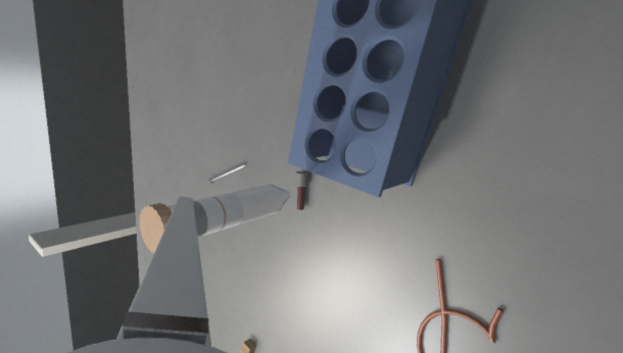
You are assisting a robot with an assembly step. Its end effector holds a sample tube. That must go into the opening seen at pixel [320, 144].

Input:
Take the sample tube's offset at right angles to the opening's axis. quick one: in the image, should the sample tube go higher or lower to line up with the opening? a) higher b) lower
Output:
a
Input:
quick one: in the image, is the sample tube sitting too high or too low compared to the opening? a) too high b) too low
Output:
b
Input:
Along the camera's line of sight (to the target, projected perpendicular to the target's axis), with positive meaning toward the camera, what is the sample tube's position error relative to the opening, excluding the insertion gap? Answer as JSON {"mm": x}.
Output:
{"mm": -25}
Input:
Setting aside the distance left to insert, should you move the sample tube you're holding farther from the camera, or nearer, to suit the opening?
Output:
Nearer
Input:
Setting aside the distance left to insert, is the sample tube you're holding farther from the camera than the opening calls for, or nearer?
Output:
Farther
